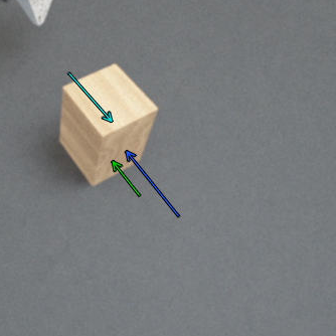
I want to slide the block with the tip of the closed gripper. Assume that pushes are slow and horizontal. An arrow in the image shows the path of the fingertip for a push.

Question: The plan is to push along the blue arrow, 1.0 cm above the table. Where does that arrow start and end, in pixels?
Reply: From [178, 216] to [126, 151]

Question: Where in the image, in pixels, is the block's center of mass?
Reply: [103, 126]

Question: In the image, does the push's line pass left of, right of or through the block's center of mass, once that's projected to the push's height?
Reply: Right of it

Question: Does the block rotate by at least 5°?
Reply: Yes
